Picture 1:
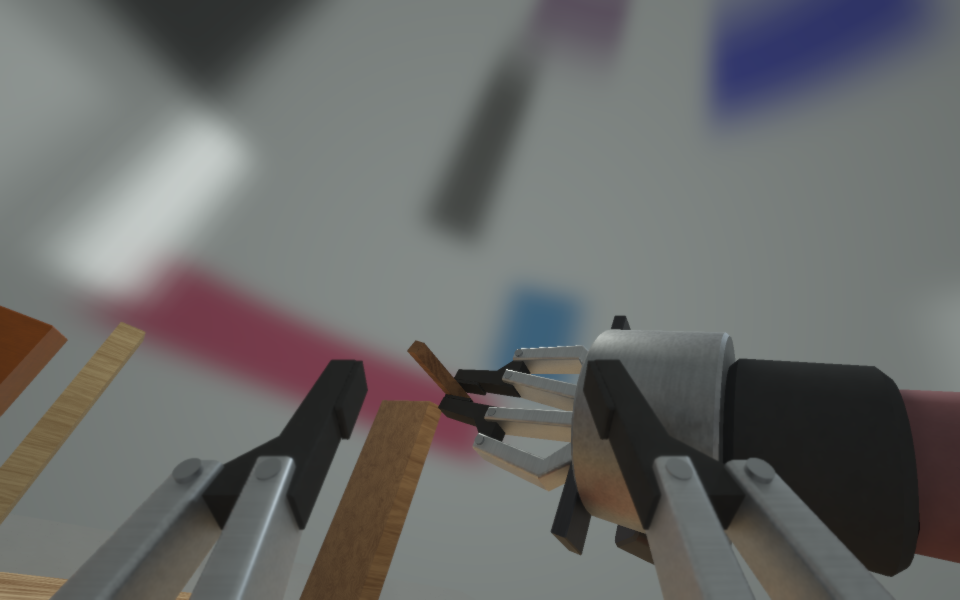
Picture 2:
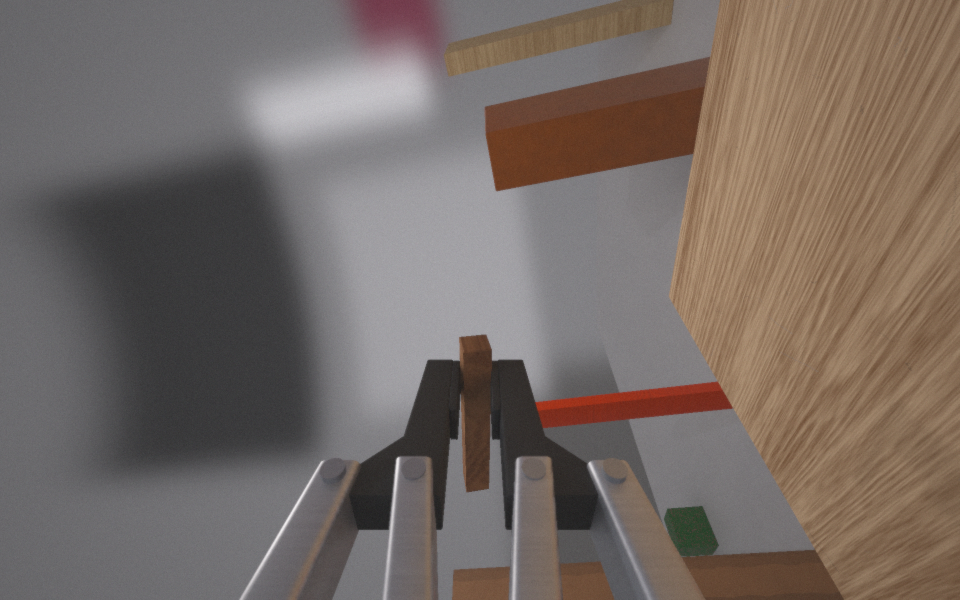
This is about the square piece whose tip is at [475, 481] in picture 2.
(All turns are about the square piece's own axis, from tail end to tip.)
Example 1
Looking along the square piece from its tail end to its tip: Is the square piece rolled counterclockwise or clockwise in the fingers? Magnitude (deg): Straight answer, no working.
Counterclockwise, 10 degrees
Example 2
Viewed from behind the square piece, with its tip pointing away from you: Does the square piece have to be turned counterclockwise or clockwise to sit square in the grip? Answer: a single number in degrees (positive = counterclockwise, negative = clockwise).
-10
